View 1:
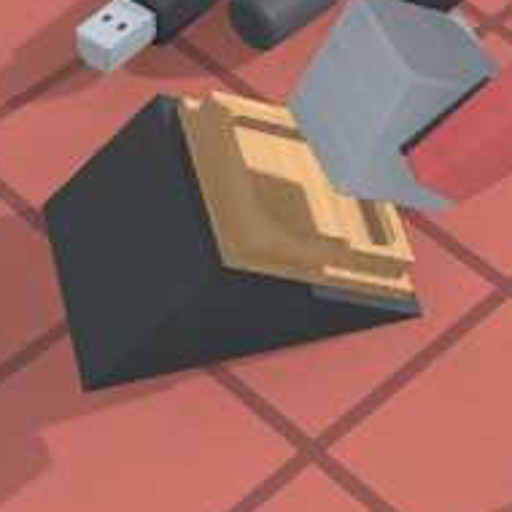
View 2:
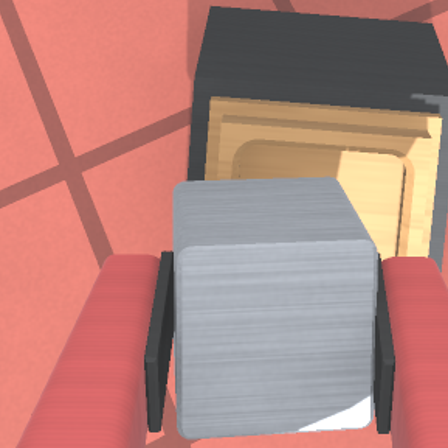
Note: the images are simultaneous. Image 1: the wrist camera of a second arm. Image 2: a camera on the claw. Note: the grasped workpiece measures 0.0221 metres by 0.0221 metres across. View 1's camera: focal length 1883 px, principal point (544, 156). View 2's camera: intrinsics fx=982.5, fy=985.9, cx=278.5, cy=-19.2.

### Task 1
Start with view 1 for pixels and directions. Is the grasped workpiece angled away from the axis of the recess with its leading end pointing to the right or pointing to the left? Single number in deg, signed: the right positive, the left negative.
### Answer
5

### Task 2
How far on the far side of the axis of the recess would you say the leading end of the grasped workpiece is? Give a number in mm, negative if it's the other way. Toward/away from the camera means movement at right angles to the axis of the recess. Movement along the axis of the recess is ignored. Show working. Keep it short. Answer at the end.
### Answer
View 1: leading end at (365, 160), recess at (313, 175)
View 2: leading end at (256, 258), recess at (318, 232)
Let g be the gap along the axis, d the offset away from view 1's camera, and s the offset to the right in view 1
s ≈ 5.1 mm
In view 1 it looks 6.8 mm out along the axis: 0.84 g + 0.54 d - 0.01 s = 6.8
In view 2 it looks -8.5 mm across the axis (right is positive): 0.63 d - 0.78 s = -8.5
Solving: g = 12.8 mm, d = -7.2 mm
So: -7.2

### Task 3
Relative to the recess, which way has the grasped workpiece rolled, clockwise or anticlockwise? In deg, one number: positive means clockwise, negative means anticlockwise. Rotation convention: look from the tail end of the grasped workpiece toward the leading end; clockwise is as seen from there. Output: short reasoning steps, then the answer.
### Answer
Across its leading end, its midline runs from (310, 149) to (418, 169)
Matched to the recess, that would run from (309, 146) to (419, 172)
So it's rolled about 4° anticlockwise
So: -4

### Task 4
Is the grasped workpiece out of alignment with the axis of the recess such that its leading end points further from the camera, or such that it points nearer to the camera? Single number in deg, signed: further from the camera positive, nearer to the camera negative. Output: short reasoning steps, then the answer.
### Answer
If it were straight, the grasped workpiece would be seen about 58° from end-on
It's seen about 64° from end-on
Its tail end leans 64 - 58 = 6° further from the camera, so its leading end points nearer to the camera
So: -6

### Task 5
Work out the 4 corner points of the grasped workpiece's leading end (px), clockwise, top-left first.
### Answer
(286, 107), (391, 128), (445, 213), (337, 194)

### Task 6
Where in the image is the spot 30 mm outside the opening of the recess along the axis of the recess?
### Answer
(413, 45)

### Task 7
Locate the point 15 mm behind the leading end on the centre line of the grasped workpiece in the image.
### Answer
(413, 85)

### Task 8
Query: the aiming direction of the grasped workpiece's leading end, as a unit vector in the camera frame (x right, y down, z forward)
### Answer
[-0.52, 0.76, 0.40]

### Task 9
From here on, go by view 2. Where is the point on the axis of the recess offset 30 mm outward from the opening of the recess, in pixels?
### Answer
(329, 330)

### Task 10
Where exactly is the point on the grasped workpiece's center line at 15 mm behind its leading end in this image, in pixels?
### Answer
(269, 309)

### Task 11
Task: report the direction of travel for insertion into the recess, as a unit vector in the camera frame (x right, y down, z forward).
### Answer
[0.00, -0.12, 0.99]

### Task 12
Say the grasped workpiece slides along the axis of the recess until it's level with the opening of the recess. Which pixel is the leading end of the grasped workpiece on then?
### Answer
(258, 223)

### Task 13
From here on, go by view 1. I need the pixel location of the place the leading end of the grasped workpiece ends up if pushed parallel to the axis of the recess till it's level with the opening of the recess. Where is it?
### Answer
(323, 214)

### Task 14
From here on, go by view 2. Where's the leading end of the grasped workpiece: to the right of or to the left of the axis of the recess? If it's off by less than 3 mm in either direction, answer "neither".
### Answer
left

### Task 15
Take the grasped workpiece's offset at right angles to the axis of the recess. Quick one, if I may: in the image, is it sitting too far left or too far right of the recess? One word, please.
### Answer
left
